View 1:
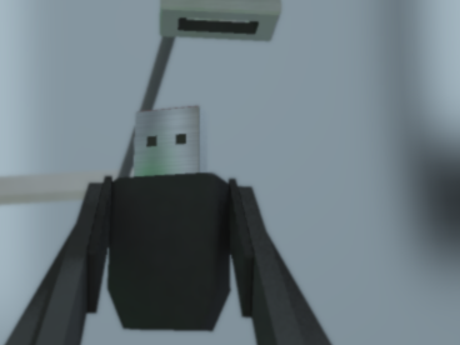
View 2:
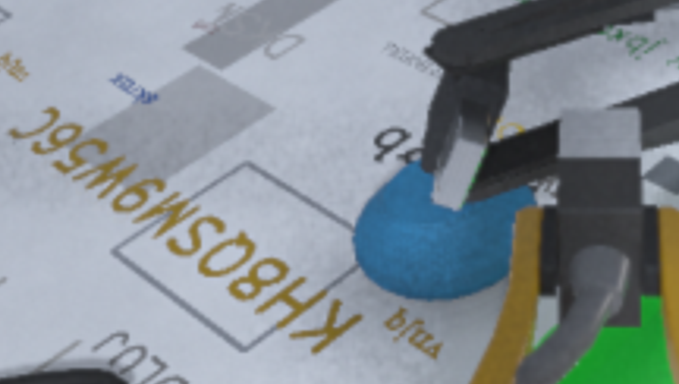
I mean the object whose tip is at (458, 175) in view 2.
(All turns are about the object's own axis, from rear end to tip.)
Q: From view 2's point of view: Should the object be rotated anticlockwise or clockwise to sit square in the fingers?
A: Anticlockwise
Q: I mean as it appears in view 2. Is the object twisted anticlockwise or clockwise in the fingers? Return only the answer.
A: Clockwise
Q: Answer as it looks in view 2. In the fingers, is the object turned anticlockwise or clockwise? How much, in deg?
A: 21° clockwise
